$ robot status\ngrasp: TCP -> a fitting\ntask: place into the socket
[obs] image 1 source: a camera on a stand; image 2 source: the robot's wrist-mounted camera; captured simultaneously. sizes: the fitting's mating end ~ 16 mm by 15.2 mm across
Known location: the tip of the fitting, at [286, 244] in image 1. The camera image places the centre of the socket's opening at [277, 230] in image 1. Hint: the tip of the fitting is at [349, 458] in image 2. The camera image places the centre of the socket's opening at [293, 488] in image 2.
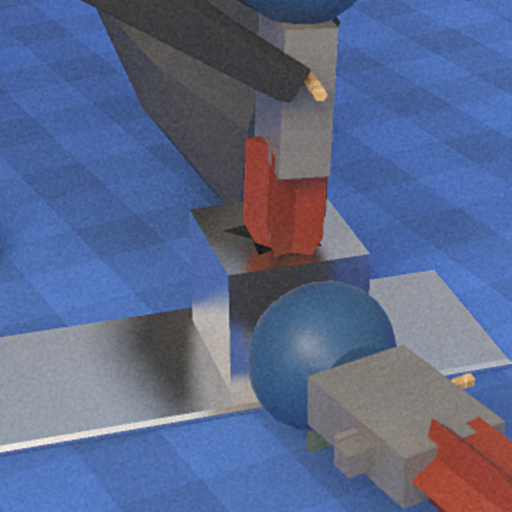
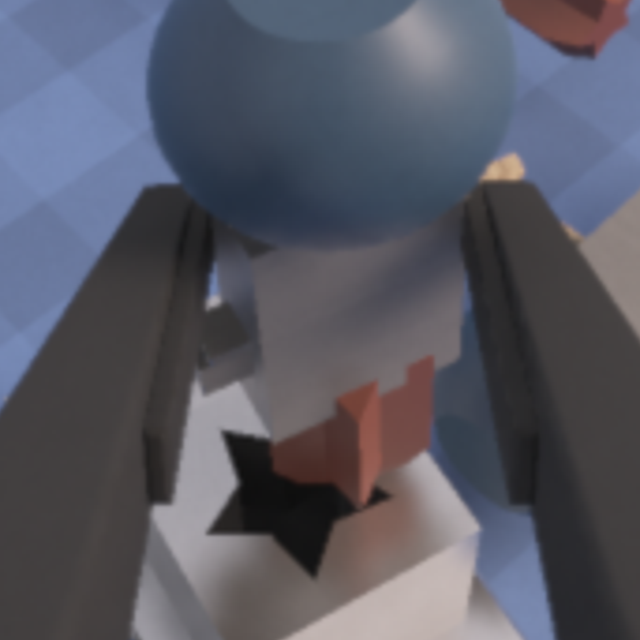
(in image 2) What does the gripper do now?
Tilt the fitting's upper end 2 degrees closer to the camera, pivoting on its tip. Turn it 4 degrees counterclockwise, as seen from its upper end. Shift the fitting 5.9 mm left and 3.2 mm closer to the camera. Then push it straight in.
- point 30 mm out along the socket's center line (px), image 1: [276, 85]
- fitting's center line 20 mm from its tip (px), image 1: [291, 146]
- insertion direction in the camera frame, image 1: [0.01, 0.91, 0.41]
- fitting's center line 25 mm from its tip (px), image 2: [342, 321]
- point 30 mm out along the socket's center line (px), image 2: [284, 335]
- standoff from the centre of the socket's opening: 0.5 mm
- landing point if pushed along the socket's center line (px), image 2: [349, 460]
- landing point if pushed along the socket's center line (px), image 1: [286, 246]
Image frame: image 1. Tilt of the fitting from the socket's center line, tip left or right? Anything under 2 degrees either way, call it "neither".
left
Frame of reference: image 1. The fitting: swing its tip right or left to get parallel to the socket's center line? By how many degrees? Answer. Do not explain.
3 degrees right
